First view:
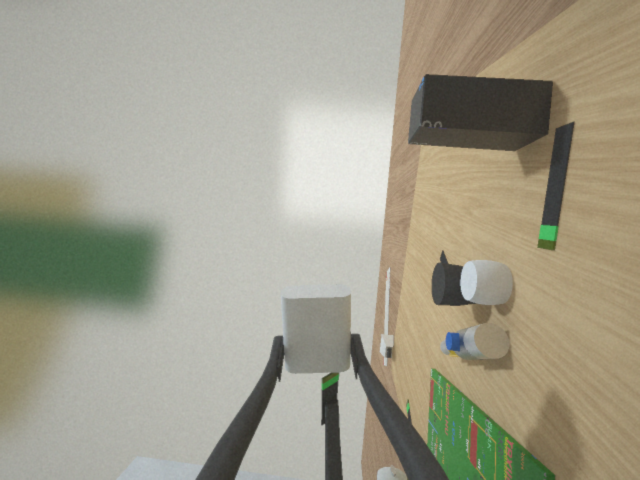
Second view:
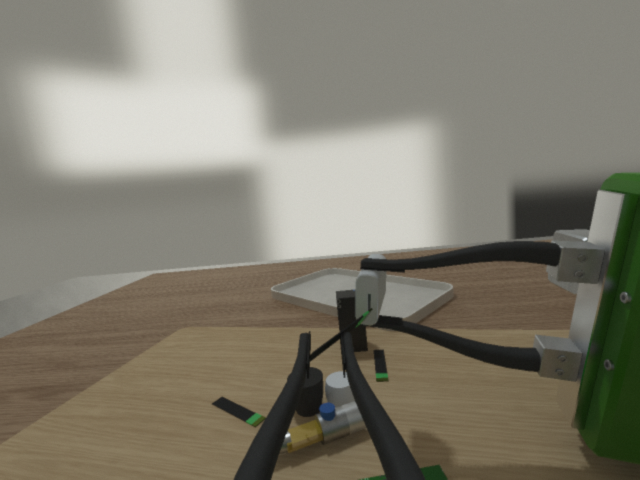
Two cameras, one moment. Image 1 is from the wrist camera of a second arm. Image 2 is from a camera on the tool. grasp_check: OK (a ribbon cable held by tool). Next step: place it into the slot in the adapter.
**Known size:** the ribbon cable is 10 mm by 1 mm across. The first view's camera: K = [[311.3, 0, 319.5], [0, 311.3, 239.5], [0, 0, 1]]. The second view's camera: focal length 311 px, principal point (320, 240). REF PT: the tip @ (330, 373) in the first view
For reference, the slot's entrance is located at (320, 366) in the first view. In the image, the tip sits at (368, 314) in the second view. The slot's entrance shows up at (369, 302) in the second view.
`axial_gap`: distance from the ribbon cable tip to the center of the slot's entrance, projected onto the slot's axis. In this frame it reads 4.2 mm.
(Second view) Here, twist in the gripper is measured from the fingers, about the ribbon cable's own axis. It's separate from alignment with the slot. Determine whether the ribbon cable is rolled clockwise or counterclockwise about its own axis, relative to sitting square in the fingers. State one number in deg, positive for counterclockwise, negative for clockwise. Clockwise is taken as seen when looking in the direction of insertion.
-32
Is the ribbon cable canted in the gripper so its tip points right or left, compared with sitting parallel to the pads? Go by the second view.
Right
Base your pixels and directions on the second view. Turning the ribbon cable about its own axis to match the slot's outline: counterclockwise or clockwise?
Counterclockwise
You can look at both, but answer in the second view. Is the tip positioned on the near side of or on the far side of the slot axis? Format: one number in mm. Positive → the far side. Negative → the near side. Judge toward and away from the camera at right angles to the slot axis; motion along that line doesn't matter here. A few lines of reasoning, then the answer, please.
The second view: tip at (368, 314), slot at (369, 302)
The first view: tip at (330, 373), slot at (320, 366)
Let g be the gap along the axis, d the offset away from the second view's camera, and s the offset to the right in the second view
s ≈ 1.6 mm
In the second view it looks 6.1 mm out along the axis: 0.46 g + 0.89 d - 0.01 s = 6.1
In the first view it looks 3.3 mm out along the axis: 0.78 g - 0.19 d + 0.6 s = 3.3
Solving: g = 4.2 mm, d = 4.7 mm
Answer: +4.7
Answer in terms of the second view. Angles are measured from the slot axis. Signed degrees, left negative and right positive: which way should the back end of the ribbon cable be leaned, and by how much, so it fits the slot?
+20°
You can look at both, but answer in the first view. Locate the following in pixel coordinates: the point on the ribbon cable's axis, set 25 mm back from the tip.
(329, 398)
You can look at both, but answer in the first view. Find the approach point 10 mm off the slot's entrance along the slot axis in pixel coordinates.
(320, 383)
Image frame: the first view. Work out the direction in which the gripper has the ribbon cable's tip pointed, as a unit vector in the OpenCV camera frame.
[0.00, -0.80, -0.60]
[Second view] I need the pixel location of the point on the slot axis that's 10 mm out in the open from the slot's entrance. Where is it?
(366, 310)
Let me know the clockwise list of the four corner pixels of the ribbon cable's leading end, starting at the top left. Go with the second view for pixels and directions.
(371, 307), (373, 309), (364, 320), (363, 319)
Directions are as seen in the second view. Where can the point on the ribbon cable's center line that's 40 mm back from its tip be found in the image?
(324, 347)
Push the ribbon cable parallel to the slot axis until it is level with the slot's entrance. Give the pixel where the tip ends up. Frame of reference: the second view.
(369, 310)
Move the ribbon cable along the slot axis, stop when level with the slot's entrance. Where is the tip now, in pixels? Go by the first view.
(330, 366)
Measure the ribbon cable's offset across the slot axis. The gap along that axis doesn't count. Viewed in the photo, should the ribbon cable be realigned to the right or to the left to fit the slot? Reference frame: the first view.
Left
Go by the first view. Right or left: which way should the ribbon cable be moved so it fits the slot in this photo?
left
